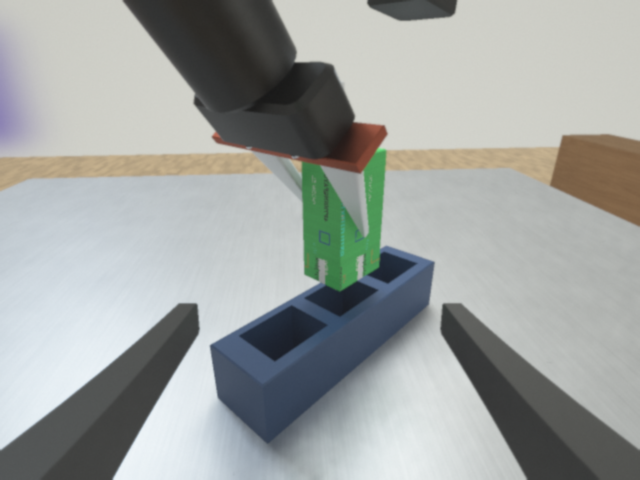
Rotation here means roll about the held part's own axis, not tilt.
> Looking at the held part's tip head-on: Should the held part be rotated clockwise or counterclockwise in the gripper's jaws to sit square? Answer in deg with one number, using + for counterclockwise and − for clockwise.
0.0
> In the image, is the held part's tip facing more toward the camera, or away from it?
away
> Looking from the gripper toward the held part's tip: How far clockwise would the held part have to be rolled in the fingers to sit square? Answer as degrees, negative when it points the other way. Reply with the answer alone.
0.0
